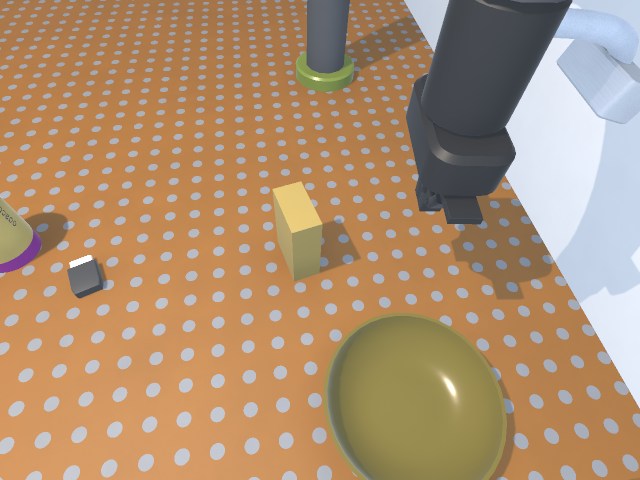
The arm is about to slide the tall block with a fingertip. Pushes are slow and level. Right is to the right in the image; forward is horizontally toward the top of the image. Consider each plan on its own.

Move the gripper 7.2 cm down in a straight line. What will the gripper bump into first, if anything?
Nothing

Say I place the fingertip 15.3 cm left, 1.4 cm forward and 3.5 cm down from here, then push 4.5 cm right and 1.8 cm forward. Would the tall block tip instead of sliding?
Yes.
